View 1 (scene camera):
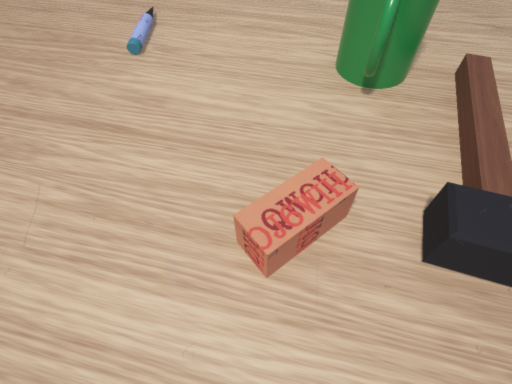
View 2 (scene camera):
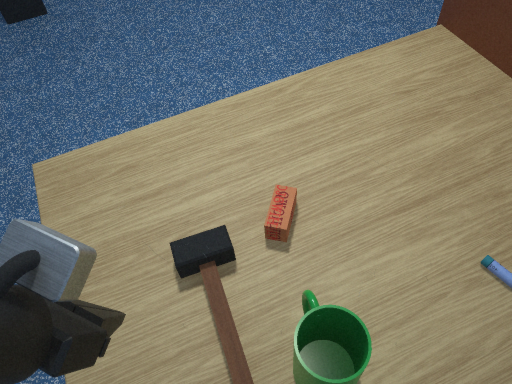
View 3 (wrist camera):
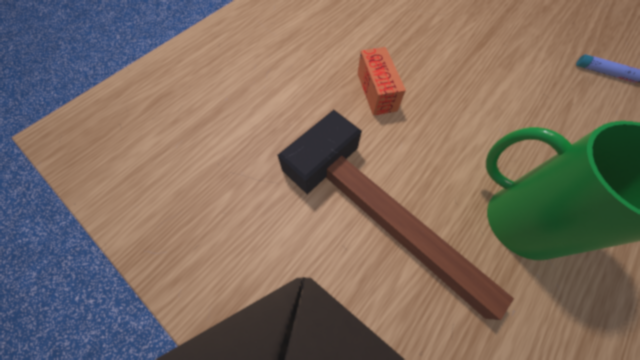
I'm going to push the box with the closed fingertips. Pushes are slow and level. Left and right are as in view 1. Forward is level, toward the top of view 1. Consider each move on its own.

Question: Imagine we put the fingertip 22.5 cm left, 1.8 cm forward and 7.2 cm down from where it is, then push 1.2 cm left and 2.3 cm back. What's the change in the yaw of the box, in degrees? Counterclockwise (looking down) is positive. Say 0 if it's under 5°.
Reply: 0

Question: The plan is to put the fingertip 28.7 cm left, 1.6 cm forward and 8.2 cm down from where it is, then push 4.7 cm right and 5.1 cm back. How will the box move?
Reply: It slides, and turns clockwise by about 50° (seen from above).

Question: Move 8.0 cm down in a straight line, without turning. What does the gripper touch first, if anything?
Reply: Nothing

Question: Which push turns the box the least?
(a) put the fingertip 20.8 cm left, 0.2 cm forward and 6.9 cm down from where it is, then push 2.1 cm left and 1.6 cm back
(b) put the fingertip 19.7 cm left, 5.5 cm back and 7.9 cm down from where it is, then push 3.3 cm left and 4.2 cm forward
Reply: (a)

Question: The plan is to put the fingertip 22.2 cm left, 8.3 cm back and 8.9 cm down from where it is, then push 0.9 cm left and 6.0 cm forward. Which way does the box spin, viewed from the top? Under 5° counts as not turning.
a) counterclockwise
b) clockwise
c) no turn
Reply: a

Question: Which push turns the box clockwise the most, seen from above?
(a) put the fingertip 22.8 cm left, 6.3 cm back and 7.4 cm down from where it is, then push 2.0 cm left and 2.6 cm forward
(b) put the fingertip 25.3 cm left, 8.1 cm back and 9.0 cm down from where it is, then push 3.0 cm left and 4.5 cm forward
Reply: (b)
